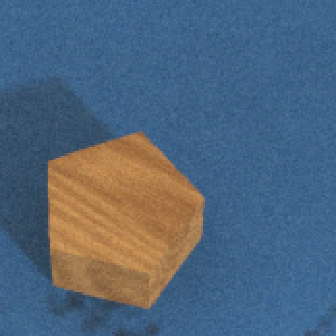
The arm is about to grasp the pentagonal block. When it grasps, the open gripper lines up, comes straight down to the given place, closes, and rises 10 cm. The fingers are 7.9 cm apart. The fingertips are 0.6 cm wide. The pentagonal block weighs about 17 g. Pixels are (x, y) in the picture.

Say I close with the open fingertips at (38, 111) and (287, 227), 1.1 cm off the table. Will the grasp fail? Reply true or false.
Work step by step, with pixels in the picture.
Way in: clear.
The fingers overlap it by 1.0 cm from their tips.
They meet a corner or a slope.
That's too steep for friction to hold.
Answer: true
